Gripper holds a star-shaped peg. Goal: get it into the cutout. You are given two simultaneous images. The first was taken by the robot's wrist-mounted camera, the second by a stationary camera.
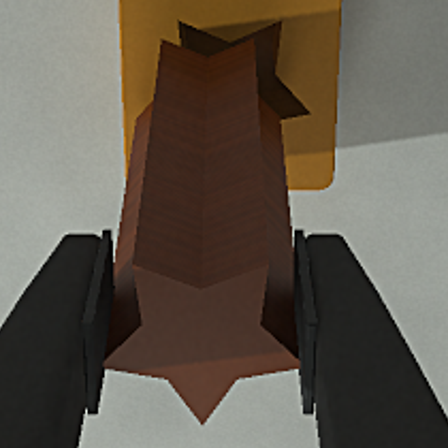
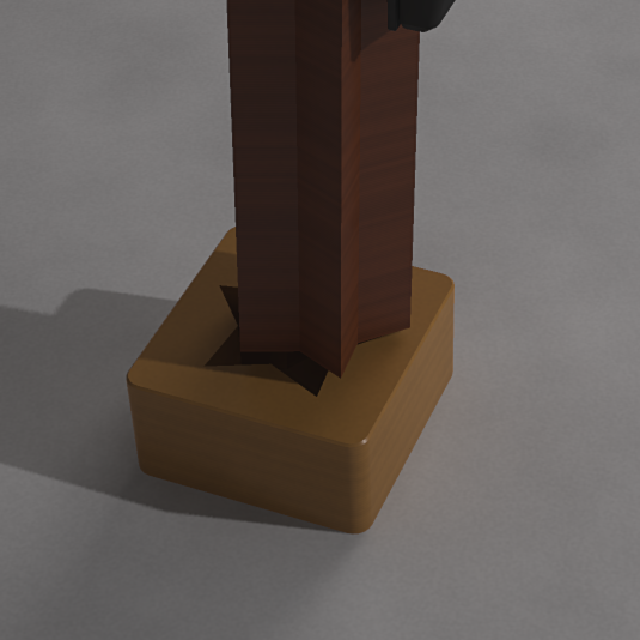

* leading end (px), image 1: (208, 96)
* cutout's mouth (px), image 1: (229, 88)
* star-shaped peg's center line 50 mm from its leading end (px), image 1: (204, 229)
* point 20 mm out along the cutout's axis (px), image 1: (230, 125)
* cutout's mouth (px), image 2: (294, 327)
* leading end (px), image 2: (319, 322)
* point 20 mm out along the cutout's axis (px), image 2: (288, 234)
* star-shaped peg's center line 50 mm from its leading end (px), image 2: (318, 54)
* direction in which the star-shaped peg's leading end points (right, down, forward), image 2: [-0.02, 0.76, 0.65]
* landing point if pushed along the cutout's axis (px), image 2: (320, 329)
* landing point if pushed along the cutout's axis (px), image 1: (208, 94)
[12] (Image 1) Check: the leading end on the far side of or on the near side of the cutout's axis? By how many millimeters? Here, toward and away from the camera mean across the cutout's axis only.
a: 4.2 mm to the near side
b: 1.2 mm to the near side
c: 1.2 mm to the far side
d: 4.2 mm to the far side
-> c
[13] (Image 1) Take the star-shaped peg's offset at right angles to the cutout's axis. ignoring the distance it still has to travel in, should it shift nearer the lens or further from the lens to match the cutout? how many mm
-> nearer the lens, 1.2 mm
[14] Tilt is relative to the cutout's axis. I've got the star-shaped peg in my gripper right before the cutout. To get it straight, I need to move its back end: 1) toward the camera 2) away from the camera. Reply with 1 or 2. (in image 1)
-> 1
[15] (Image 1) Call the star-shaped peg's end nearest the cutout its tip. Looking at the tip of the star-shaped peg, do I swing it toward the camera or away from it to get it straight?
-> Away
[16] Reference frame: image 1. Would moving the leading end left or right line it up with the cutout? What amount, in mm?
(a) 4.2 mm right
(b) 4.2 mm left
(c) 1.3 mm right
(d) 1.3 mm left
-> a
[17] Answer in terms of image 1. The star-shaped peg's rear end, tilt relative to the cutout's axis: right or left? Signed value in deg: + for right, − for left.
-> 0
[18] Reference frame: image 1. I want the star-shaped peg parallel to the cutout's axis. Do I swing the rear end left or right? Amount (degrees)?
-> 0°
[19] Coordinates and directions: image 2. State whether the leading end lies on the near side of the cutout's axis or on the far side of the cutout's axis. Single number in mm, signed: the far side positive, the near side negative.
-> -0.8
